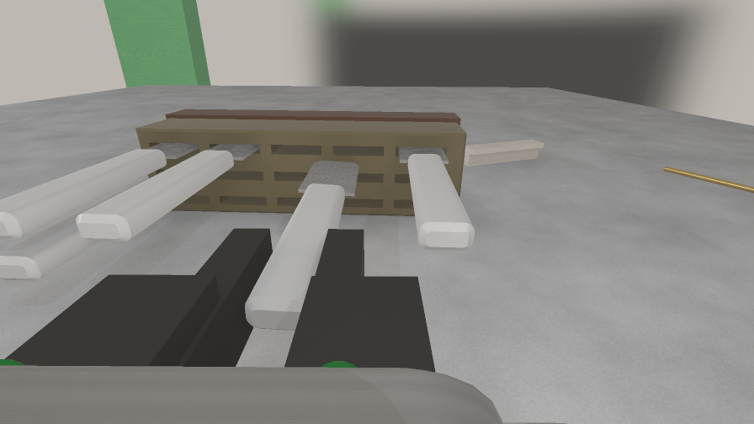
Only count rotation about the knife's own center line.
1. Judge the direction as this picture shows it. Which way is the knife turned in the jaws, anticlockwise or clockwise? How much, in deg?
clockwise, 4°

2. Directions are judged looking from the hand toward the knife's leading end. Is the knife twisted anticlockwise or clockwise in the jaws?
clockwise
